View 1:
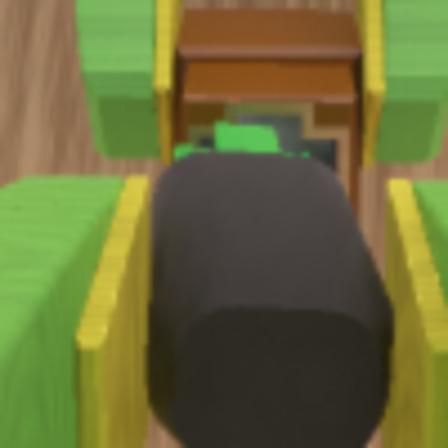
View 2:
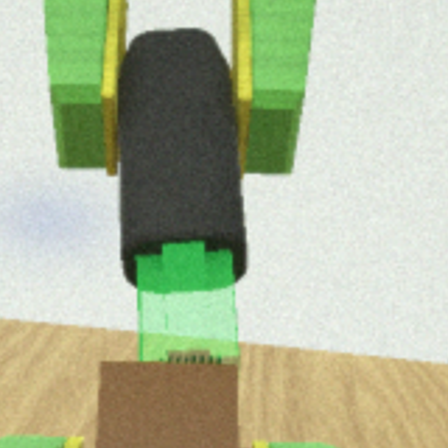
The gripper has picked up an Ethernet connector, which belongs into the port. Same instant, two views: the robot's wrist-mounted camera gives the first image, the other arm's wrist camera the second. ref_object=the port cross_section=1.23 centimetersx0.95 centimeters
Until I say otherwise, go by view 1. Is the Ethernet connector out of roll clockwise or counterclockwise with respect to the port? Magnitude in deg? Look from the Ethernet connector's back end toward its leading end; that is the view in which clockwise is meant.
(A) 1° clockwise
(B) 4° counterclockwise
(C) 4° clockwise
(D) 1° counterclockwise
C
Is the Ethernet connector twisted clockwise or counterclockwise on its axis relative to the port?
clockwise
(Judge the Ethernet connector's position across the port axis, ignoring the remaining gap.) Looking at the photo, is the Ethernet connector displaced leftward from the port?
Yes
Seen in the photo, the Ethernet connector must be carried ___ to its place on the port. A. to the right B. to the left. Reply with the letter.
A
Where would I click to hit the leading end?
(239,185)
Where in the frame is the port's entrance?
(268,178)
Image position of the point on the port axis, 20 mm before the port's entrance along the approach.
(268,240)
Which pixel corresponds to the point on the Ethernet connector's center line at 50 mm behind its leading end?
(276,385)
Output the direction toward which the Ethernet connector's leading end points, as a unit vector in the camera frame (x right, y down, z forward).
[-0.06, -0.19, 0.98]
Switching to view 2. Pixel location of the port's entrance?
(168,390)
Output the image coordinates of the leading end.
(190,373)
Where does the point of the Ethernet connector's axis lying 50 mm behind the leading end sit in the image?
(173,60)
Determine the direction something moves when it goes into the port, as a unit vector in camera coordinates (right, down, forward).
[-0.03, 0.89, -0.45]
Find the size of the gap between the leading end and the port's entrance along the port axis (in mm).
2.4 mm
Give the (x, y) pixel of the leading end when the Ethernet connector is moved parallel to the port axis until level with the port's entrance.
(190,391)
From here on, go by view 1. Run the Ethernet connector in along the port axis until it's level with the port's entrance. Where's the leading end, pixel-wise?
(239,179)
